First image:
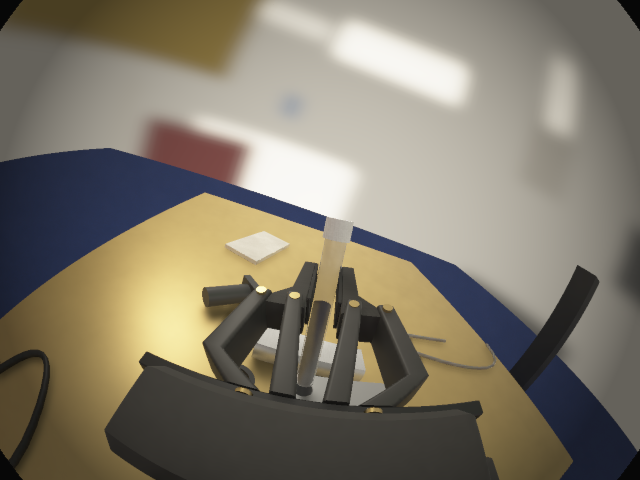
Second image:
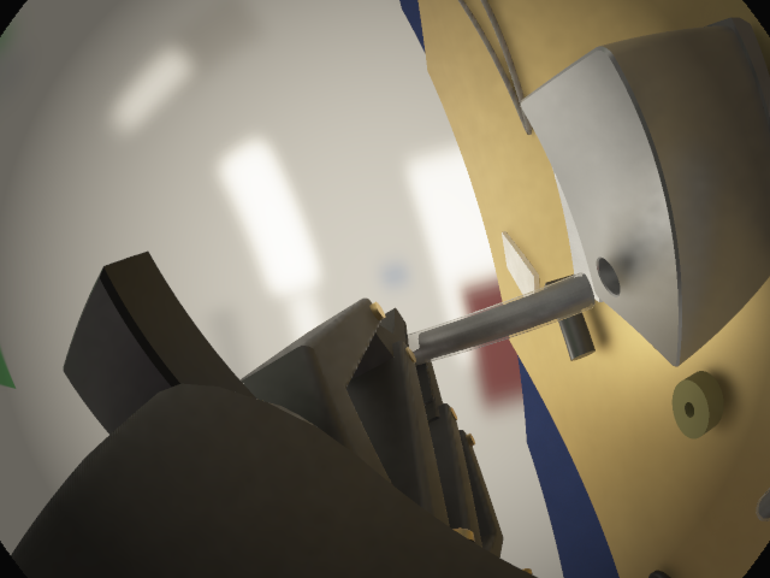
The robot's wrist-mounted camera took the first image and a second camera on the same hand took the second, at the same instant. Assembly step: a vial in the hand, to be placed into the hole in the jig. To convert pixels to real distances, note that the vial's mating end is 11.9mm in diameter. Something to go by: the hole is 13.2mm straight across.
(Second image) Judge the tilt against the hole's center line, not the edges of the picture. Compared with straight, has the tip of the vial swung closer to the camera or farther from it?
closer
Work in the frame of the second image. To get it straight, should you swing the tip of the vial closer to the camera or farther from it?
farther
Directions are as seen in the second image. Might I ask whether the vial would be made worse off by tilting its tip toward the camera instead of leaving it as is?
Yes
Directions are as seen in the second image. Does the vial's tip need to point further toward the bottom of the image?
No
